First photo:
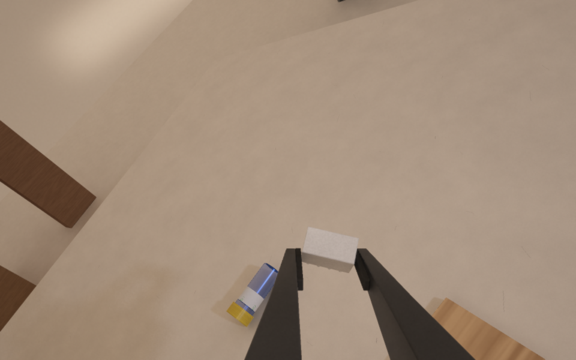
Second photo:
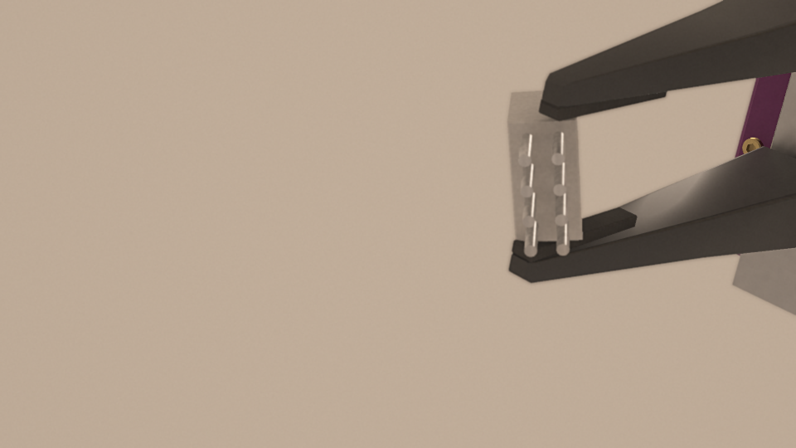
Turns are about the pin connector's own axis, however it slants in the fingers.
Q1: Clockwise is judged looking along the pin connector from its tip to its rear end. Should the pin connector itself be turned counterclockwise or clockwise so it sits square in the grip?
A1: clockwise

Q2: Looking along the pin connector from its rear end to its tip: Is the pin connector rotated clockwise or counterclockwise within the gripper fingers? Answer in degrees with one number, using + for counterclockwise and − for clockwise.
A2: -14

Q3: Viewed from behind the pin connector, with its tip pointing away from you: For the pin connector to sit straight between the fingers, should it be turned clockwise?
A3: no
